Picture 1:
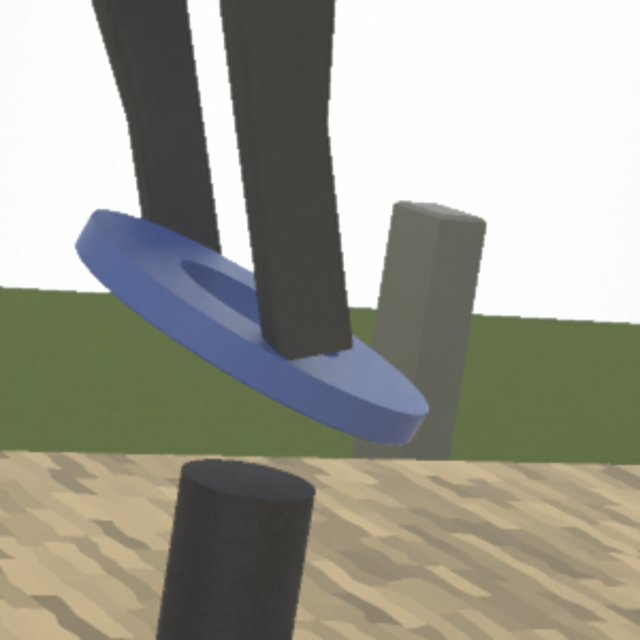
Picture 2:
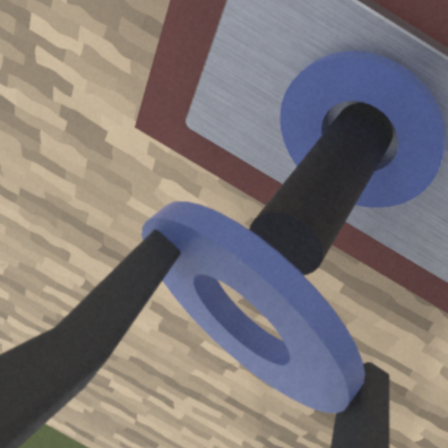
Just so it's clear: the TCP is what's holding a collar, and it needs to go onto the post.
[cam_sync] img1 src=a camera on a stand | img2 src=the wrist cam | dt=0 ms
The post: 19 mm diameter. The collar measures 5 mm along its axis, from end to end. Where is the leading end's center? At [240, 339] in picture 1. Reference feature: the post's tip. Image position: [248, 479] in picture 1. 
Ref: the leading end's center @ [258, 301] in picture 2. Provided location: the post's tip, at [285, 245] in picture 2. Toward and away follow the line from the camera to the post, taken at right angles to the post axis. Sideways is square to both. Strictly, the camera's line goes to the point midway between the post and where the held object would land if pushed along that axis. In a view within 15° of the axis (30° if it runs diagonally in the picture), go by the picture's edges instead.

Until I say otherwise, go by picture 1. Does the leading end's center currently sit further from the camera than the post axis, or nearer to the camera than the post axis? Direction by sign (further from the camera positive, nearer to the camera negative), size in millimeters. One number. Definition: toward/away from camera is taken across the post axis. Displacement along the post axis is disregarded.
0.2
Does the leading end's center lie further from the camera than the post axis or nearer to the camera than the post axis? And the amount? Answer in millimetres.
0.2 mm further
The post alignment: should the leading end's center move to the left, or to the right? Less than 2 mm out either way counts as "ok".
right
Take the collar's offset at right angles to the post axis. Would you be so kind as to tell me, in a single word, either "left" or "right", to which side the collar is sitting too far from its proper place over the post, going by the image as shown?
left
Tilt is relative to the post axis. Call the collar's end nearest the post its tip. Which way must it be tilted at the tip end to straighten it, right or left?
right
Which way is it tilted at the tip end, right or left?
left
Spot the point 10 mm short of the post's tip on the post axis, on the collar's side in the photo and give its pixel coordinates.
[258, 409]
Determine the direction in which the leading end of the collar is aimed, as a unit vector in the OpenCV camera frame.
[-0.48, 0.86, 0.13]
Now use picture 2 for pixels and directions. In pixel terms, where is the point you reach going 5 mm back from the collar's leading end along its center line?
[241, 320]
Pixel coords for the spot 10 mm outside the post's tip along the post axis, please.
[265, 274]
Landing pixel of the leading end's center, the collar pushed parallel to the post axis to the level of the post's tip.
[298, 241]
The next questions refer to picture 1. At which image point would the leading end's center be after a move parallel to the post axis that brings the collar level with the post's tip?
[220, 473]
